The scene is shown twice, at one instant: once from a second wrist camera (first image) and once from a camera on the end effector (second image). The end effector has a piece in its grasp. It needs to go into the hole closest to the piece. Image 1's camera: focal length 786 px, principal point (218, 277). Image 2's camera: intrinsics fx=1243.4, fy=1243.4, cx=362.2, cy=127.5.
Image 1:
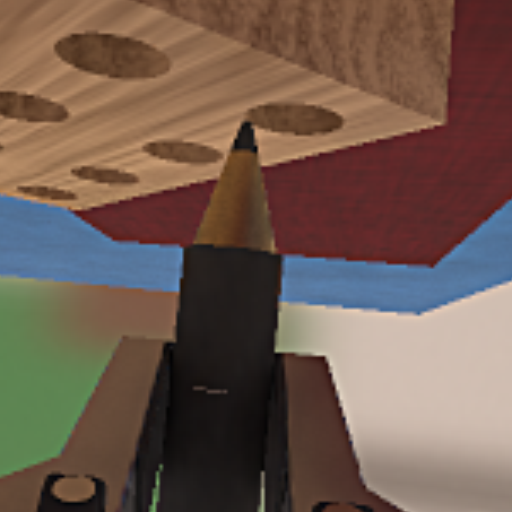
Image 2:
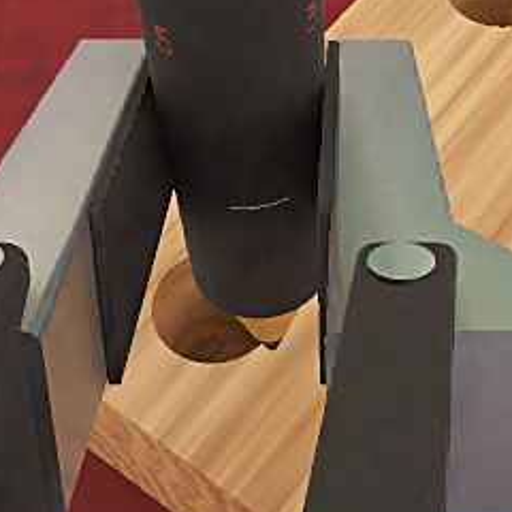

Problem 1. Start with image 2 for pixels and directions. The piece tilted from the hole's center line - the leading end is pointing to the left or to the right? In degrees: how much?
0°

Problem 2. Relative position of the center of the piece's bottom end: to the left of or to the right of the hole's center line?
right

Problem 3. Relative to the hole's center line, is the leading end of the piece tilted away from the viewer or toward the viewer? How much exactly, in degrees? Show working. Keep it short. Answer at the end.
Leading end at (271, 345)
50 mm back along its center line: (243, 105)
If it were straight, that would be at (241, 117)
The difference has a component of 11.5 px away from the viewer
At about 8.14 px/mm, that's 11.5 / 8.14 = 1.4 mm
Its rear end leans asin(1.4 / 50) = 2° that way, so its leading end points toward the viewer
Final answer: toward, 2°

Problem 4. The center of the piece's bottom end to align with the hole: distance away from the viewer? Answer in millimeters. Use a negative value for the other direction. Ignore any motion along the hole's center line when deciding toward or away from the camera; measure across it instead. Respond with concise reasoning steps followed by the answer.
Image 2: leading end at (271, 345), hole at (215, 304)
Image 1: leading end at (247, 122), hole at (294, 119)
Let g be the gap along the axis, d the offset away from image 2's camera, and s the offset to the right in image 2
s ≈ 6.4 mm
In image 2 it looks -6.7 mm out along the axis: 0.48 g + 0.88 d - 0.03 s = -6.7
In image 1 it looks 0.9 mm out along the axis: 0.95 g + 0.31 d + 0.05 s = 0.9
Solving: g = 3.7 mm, d = -9.4 mm
Final answer: 9.4
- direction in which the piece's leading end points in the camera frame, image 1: [0.10, -0.99, 0.08]
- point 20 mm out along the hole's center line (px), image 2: (200, 228)
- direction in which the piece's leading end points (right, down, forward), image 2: [0.00, 0.61, 0.79]
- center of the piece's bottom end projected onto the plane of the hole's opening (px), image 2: (273, 357)
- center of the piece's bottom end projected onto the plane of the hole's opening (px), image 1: (249, 100)

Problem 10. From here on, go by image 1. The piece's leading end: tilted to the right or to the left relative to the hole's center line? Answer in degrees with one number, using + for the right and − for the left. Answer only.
0
